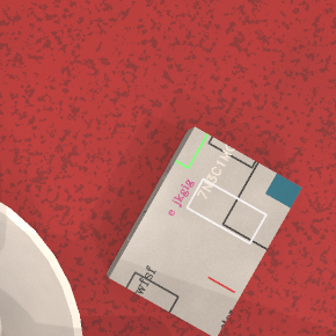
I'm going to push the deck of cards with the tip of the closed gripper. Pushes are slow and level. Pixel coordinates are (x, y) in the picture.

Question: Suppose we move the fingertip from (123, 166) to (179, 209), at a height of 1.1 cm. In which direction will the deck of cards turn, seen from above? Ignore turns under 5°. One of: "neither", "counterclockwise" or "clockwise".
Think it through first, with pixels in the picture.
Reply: In the picture, it goes mostly right.
The center of mass is at (201, 231).
The push's line passes through the center of mass.
Pushing right, through the center of mass, slides it with almost no turn.
Answer: neither
